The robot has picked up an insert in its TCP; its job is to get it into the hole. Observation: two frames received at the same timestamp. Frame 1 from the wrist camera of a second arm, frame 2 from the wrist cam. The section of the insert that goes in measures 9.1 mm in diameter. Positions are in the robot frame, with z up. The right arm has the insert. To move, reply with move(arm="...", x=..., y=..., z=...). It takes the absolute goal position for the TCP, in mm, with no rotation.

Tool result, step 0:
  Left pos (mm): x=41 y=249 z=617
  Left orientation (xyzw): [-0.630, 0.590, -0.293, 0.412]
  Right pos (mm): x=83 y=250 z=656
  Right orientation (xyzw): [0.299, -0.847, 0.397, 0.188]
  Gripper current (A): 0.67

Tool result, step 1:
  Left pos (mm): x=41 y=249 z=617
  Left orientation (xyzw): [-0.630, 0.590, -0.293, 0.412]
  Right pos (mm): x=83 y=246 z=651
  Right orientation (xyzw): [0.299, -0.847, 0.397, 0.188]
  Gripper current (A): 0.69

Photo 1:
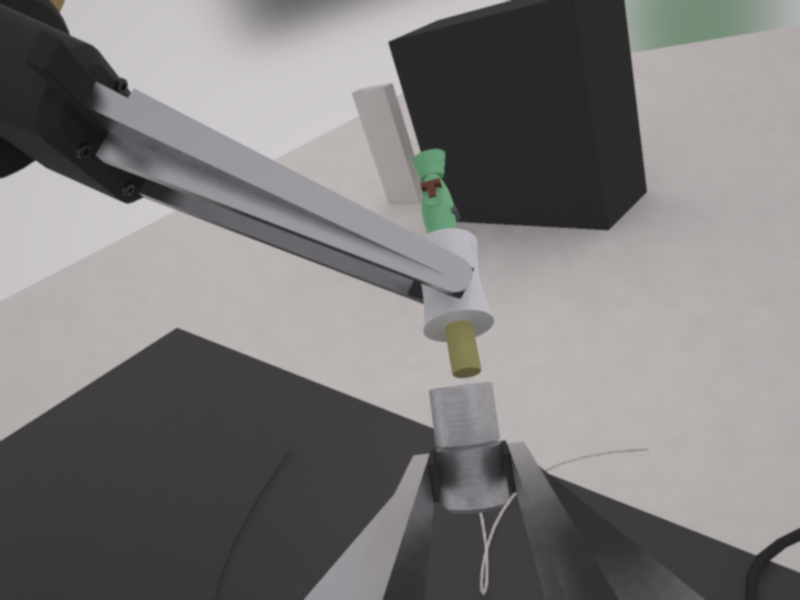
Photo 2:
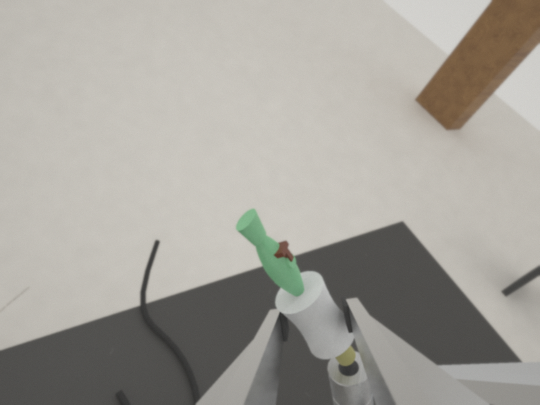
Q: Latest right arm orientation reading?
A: [0.299, -0.847, 0.397, 0.188]
